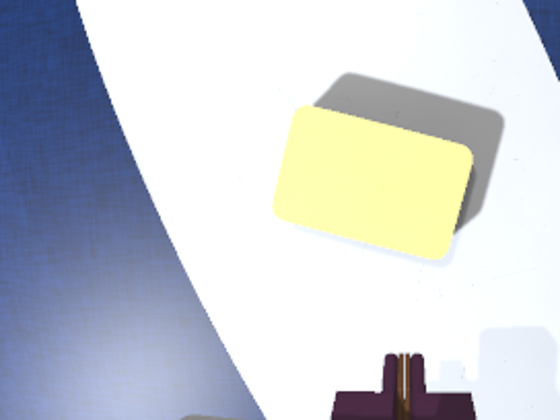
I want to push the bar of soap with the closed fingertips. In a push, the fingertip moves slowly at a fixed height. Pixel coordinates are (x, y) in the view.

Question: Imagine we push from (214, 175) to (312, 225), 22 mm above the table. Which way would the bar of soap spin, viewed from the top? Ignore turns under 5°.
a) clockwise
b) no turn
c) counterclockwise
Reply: c
